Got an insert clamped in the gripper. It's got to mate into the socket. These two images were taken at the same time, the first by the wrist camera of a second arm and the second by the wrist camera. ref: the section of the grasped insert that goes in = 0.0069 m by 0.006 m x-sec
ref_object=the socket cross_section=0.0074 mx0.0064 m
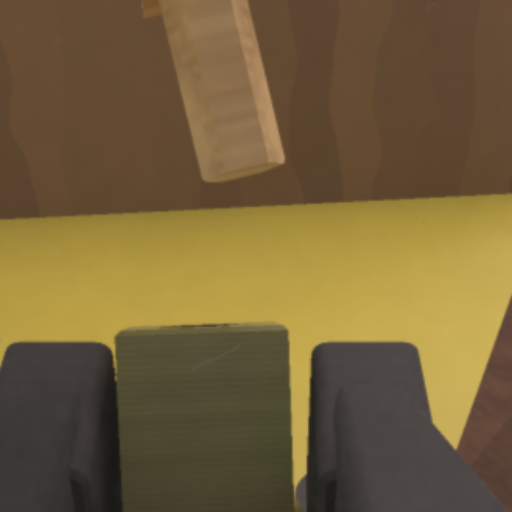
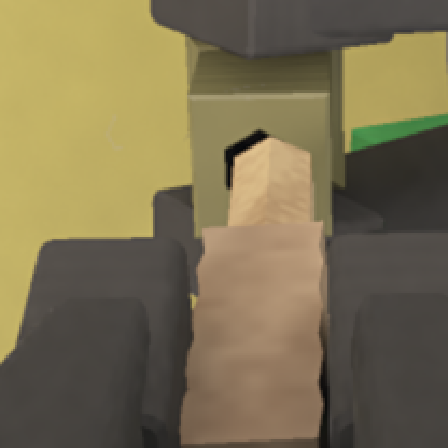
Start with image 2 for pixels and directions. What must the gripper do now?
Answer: Swing the insert's back end 12 degrees nearer to the camera, pivoting on its leading end. Twist it 3 degrees clockwise, as seen from its back end. Shift the insert 1.2 mm to the left and 4.1 mm further from the camera. Then slide it straight in.
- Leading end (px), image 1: (244, 172)
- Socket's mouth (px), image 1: (202, 325)
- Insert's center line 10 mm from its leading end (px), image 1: (214, 48)
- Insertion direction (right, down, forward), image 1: [0.04, 0.99, 0.10]
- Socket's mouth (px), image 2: (260, 168)
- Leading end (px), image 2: (274, 172)
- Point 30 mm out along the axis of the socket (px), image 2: (245, 313)
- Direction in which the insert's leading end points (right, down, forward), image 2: [0.01, -0.60, 0.80]
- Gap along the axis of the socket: 12.2 mm
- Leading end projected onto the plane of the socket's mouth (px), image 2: (278, 125)
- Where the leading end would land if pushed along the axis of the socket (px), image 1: (250, 324)
